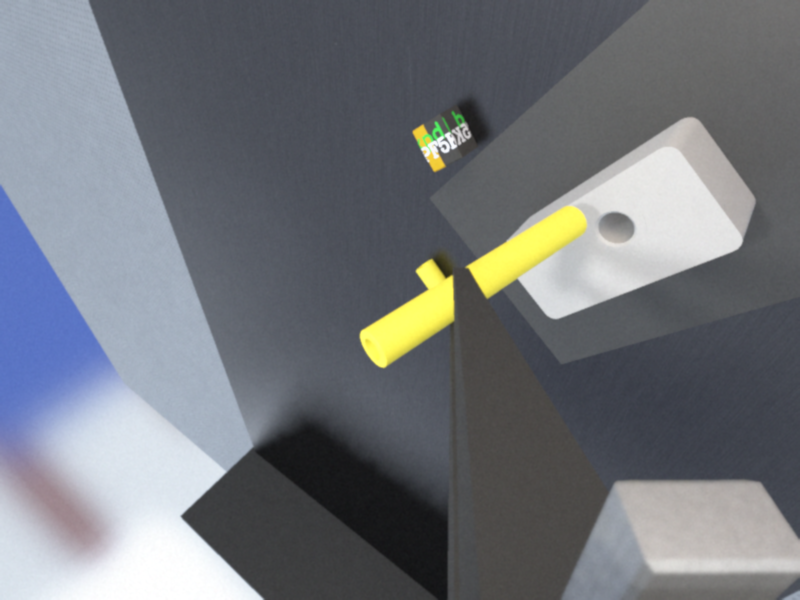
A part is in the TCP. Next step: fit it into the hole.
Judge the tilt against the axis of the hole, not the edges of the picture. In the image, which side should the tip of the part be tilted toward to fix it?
Left
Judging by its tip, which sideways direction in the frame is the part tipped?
Right
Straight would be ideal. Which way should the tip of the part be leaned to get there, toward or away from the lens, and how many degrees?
Away from the lens, 7.8°
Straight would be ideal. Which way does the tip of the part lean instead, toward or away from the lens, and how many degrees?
Toward the lens, 7.8°
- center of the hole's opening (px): (615, 229)
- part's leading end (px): (572, 221)
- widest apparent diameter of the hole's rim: 37 px
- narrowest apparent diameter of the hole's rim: 31 px
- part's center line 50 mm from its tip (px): (481, 279)
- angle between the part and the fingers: 51.9°
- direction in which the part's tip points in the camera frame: [0.78, -0.47, 0.42]
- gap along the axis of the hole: 9.5 mm
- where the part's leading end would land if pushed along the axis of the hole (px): (580, 210)
